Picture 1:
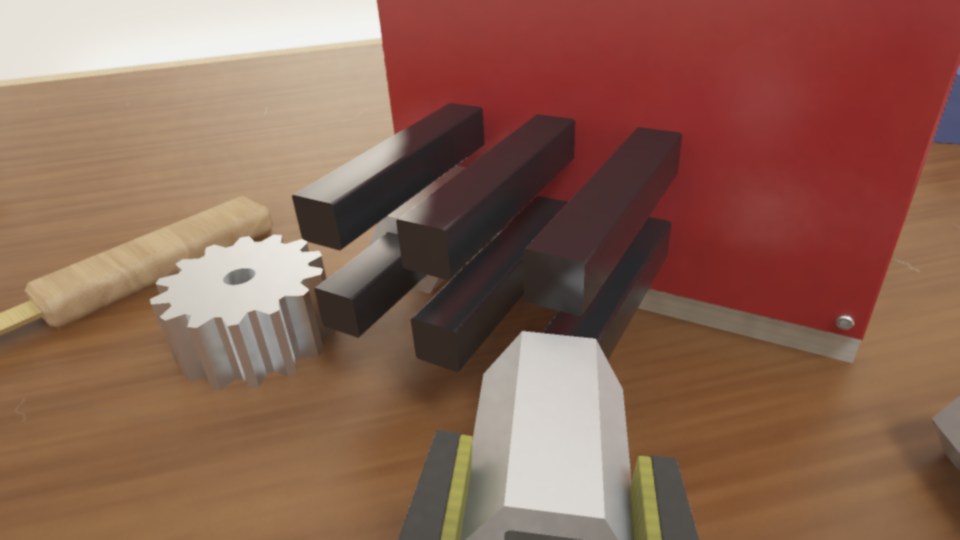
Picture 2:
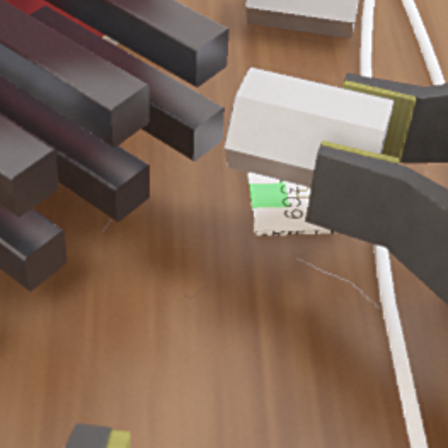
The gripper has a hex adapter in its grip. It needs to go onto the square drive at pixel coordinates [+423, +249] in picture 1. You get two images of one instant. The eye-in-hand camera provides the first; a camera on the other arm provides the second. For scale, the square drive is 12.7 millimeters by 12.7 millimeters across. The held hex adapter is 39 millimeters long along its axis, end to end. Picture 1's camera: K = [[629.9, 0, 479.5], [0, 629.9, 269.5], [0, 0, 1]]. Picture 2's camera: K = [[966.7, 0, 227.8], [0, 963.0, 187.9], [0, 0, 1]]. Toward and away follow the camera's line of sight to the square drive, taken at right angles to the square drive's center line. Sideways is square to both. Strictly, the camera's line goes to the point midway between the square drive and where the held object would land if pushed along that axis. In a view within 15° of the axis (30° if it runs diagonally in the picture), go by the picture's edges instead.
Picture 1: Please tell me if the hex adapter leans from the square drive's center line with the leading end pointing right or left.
Left
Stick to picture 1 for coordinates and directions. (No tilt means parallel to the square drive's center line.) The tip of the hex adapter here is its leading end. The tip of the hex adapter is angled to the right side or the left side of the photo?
It is angled to the left side.
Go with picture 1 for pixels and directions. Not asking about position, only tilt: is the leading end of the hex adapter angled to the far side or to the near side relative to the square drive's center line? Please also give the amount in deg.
Far side, 13°
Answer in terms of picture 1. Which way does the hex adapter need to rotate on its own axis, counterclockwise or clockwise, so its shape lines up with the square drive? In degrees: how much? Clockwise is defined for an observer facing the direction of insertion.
Counterclockwise, 5°
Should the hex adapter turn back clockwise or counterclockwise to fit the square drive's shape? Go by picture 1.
counterclockwise
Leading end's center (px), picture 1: [552, 380]
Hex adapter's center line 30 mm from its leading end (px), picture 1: [547, 510]
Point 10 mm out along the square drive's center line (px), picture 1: [396, 273]
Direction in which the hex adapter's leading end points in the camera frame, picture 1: [0.12, -0.55, 0.83]
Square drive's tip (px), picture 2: [130, 116]
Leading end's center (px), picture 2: [238, 117]
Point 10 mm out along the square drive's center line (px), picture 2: [162, 135]
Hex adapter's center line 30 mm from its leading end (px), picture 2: [347, 144]
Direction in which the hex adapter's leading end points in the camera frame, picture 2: [-0.96, -0.24, 0.17]
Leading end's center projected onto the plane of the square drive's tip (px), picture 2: [217, 106]
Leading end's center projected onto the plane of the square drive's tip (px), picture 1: [566, 358]
